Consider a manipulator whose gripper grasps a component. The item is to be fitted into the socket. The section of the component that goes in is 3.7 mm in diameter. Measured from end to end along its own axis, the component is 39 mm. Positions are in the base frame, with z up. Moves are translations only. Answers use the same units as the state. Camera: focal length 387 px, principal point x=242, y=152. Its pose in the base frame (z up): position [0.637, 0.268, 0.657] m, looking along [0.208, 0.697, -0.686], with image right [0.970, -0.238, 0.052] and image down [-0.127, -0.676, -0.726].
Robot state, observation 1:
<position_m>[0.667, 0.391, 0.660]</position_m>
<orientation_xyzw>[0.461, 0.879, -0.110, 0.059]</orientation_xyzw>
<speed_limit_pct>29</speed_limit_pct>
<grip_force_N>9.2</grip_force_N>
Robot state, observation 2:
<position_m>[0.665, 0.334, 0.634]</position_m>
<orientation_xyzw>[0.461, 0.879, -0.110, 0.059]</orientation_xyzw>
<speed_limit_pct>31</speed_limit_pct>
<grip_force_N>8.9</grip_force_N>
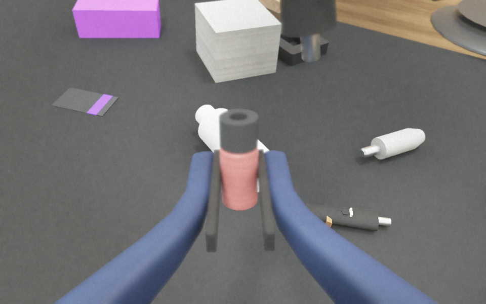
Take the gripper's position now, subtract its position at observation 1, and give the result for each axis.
[-0.002, -0.057, -0.026]
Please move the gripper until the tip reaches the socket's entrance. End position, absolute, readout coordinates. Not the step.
[0.651, 0.336, 0.619]
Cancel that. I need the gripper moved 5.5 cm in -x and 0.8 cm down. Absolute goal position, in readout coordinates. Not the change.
[0.610, 0.334, 0.626]
